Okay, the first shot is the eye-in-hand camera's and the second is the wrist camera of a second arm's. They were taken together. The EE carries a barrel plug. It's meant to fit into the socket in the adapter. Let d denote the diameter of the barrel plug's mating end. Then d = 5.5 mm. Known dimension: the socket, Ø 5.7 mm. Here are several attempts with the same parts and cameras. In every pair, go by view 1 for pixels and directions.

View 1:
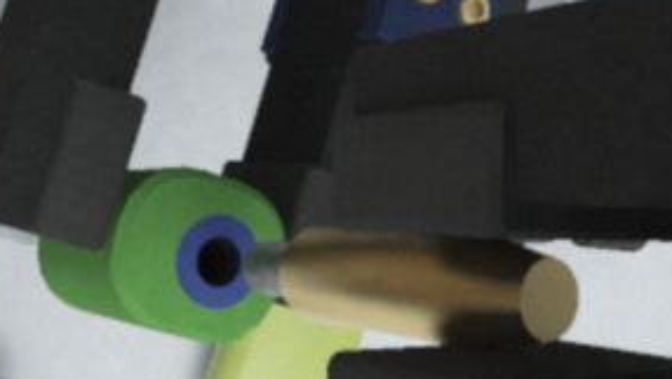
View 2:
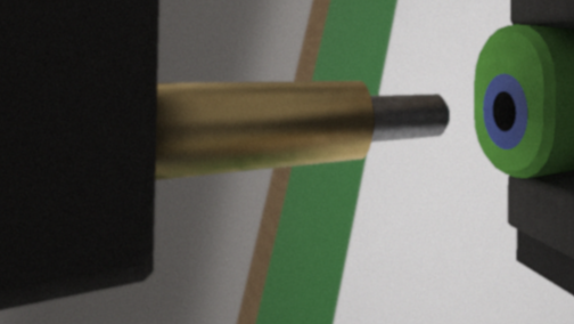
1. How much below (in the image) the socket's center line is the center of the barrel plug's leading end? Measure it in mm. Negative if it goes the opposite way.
0.0
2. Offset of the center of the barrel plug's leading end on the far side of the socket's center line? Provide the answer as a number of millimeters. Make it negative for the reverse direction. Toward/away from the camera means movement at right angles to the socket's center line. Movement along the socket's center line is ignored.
0.0
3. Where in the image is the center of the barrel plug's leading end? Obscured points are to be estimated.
[262, 266]
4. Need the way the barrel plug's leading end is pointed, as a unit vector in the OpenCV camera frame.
[-0.56, 0.01, 0.83]

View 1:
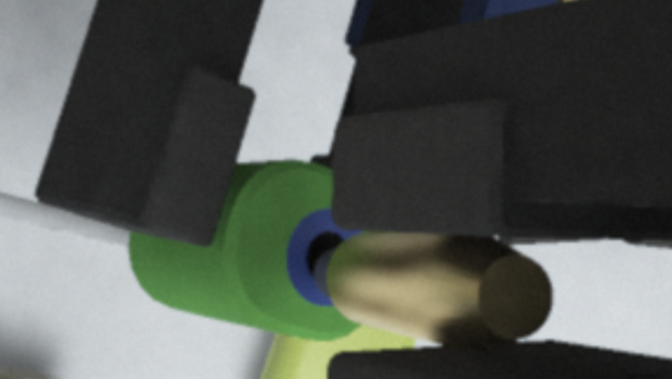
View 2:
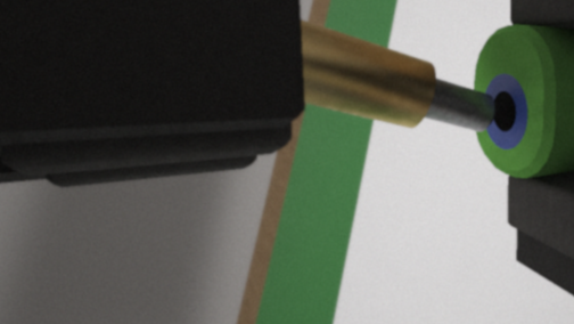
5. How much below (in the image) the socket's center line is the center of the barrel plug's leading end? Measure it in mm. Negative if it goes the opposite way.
+1.7
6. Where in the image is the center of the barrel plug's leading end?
[336, 273]
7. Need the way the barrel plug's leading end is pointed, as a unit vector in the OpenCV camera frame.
[-0.30, 0.04, 0.95]

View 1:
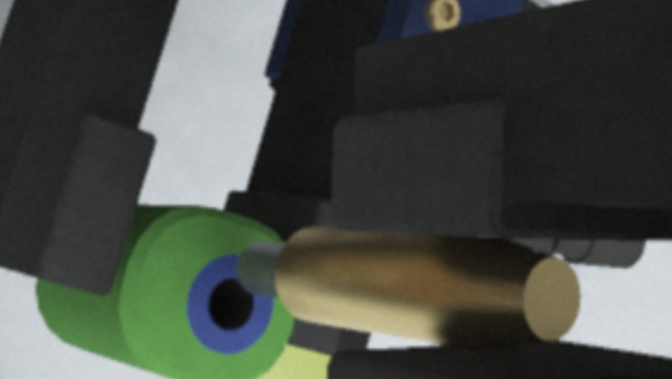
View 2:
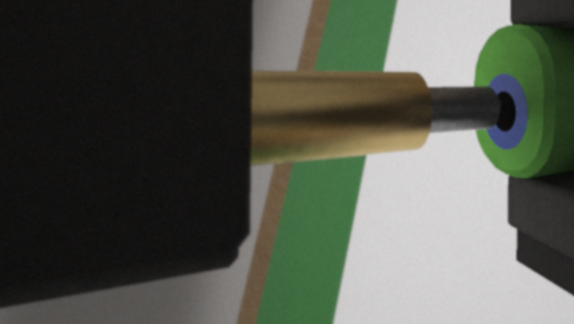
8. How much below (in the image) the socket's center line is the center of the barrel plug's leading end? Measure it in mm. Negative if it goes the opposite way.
-4.2
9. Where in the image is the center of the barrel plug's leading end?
[255, 267]
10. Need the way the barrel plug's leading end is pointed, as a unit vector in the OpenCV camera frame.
[-0.58, 0.01, 0.82]

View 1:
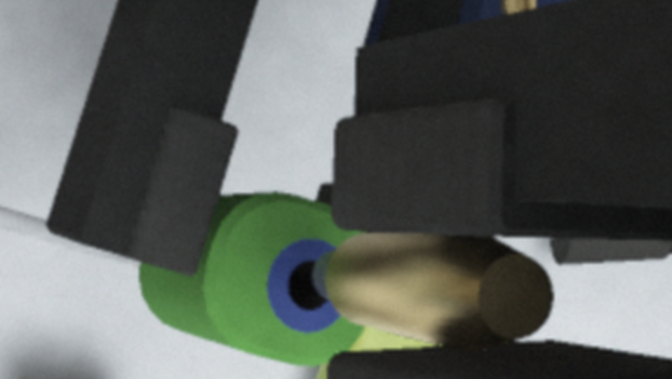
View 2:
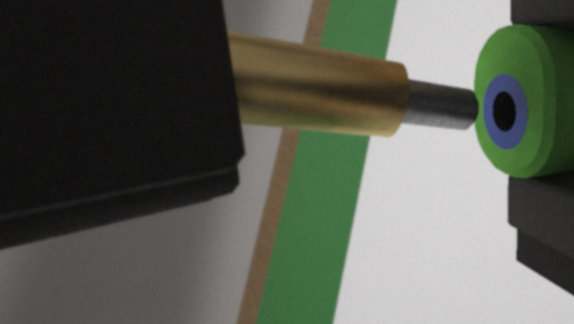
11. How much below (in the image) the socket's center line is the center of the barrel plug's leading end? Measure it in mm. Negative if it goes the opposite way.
-1.5
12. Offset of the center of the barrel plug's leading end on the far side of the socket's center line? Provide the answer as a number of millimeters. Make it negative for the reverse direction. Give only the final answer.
-0.3
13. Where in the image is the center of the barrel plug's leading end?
[334, 274]
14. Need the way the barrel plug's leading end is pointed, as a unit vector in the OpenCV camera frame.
[-0.31, 0.04, 0.95]

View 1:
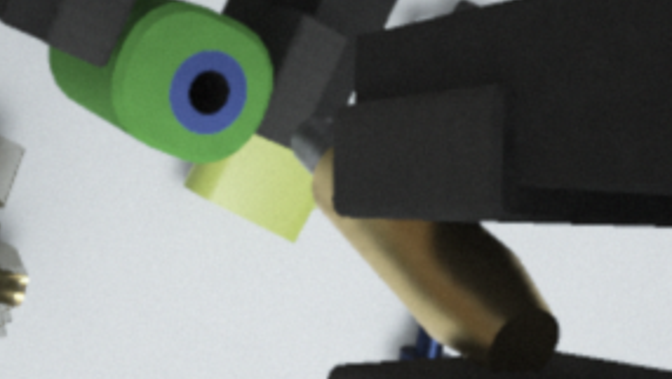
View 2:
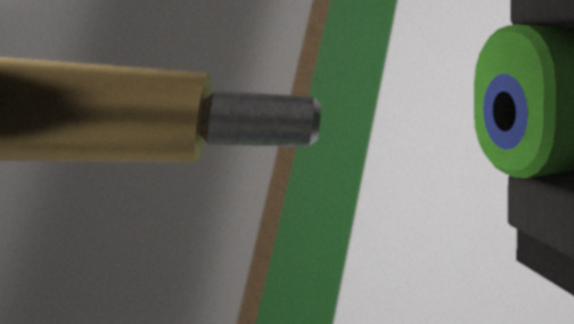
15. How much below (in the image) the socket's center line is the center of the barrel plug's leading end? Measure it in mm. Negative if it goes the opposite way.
+0.1
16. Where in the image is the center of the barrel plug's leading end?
[313, 138]
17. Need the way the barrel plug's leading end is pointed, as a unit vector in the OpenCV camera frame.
[-0.38, -0.40, 0.83]
